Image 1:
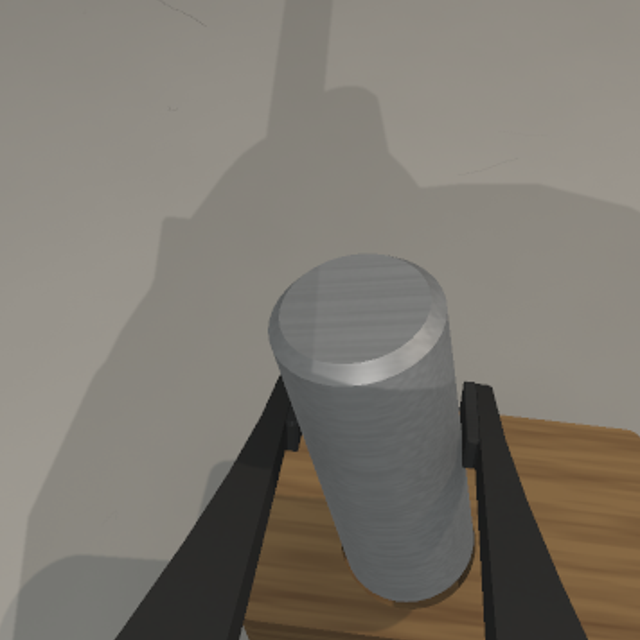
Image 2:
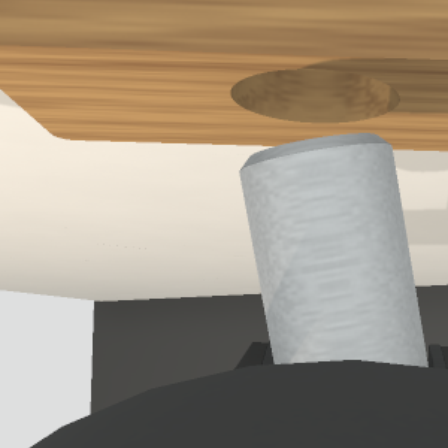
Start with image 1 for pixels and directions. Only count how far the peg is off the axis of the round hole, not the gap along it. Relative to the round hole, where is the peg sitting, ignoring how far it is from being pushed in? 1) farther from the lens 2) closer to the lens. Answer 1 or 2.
2
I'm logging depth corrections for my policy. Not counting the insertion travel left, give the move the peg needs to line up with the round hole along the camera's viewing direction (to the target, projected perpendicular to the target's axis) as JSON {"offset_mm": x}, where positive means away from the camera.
{"offset_mm": 4}
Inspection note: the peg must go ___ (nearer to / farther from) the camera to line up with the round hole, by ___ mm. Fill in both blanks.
Farther from, 4 mm
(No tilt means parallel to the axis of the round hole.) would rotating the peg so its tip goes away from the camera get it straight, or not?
yes
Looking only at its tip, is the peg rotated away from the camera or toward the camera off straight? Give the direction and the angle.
Toward the camera, 7°
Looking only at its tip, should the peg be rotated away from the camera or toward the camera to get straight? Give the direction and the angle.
Away from the camera, 7°
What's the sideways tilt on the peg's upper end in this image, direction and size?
Left, 12°
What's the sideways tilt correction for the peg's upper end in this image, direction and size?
Right, 12°
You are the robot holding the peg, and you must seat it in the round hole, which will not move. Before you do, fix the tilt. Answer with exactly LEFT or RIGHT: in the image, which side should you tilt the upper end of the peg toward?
RIGHT
